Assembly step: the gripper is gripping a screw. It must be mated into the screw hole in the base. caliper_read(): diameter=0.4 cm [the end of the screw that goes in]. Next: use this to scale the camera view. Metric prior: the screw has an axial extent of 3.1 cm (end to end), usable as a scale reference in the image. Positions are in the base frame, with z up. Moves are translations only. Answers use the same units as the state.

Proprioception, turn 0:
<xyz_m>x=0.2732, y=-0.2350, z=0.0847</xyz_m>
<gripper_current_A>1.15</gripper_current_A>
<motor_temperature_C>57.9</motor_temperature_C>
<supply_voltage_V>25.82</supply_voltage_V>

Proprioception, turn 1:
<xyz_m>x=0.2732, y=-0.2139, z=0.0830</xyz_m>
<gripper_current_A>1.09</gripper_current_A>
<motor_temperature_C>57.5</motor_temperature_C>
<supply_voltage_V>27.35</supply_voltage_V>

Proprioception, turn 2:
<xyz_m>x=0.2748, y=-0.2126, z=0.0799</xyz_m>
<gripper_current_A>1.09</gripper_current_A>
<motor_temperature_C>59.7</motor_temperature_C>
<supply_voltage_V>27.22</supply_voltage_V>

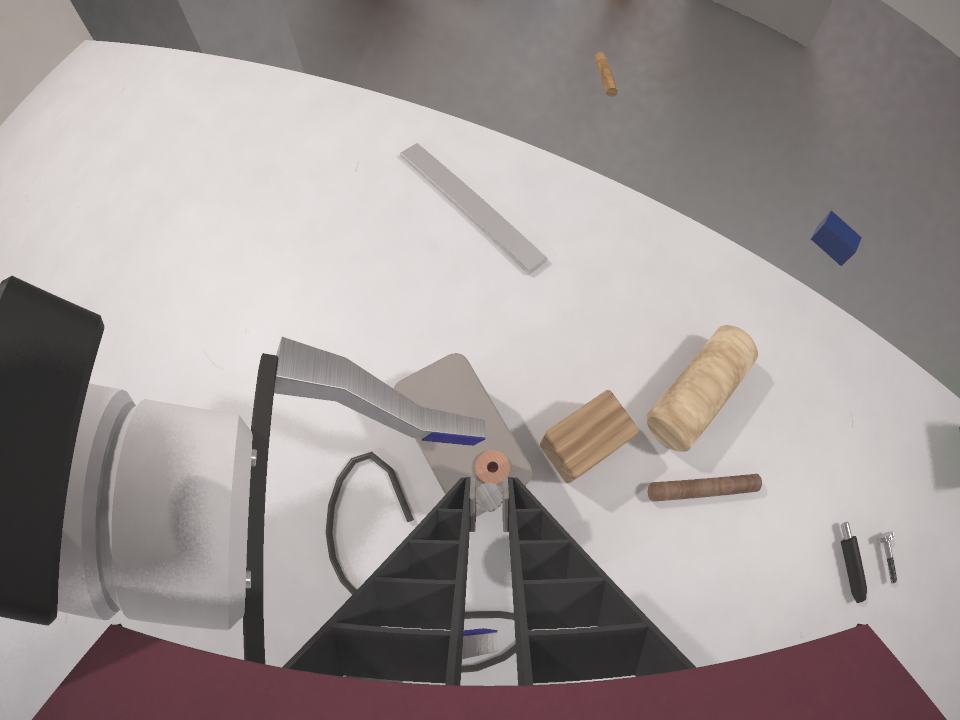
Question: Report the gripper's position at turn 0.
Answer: x=0.2732, y=-0.2350, z=0.0847
